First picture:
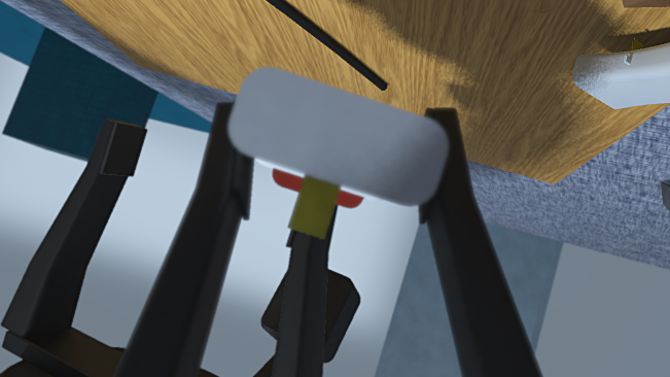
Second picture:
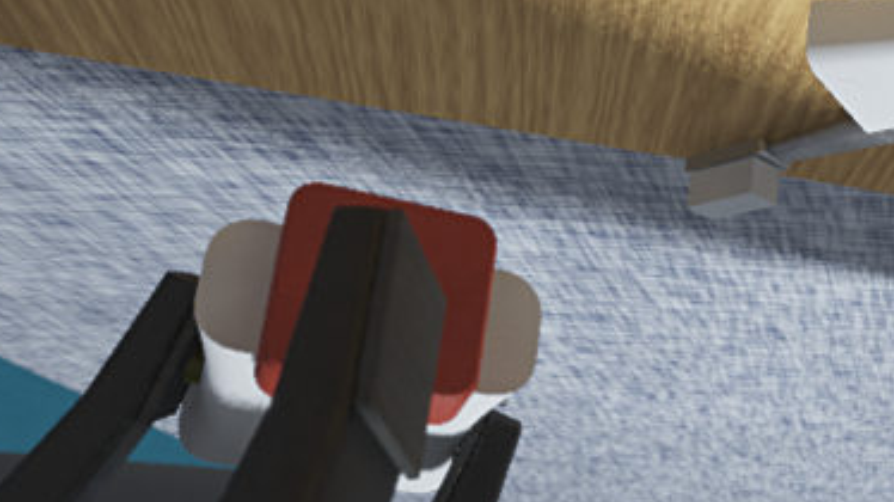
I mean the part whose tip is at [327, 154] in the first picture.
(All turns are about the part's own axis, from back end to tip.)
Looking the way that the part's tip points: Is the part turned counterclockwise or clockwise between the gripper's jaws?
Clockwise
